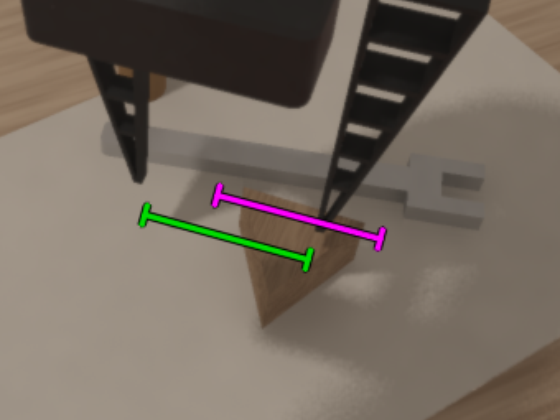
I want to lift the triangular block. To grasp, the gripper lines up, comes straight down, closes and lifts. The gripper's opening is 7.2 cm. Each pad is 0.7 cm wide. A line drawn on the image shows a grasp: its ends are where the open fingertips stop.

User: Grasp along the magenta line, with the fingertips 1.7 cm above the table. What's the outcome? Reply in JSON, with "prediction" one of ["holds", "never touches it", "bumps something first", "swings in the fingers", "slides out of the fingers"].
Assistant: {"prediction": "holds"}
